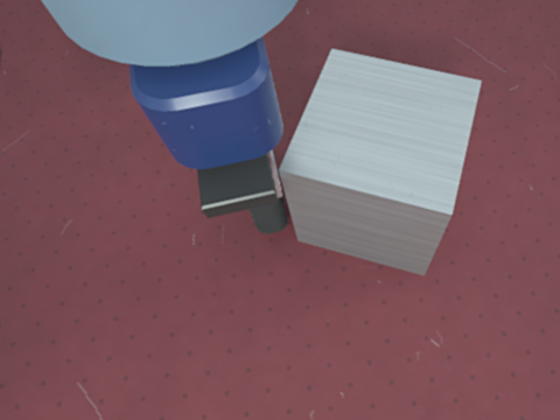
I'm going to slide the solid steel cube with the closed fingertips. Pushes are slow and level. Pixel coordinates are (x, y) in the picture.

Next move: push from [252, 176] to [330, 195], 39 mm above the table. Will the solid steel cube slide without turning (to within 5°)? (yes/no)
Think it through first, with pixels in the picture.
In the picture, it goes mostly right.
The center of mass is at [380, 168]. Projected to the push's height, it's at [381, 157].
The push's line passes below the center of mass.
Pushing right, below the center of mass, turns it counterclockwise.
Answer: no
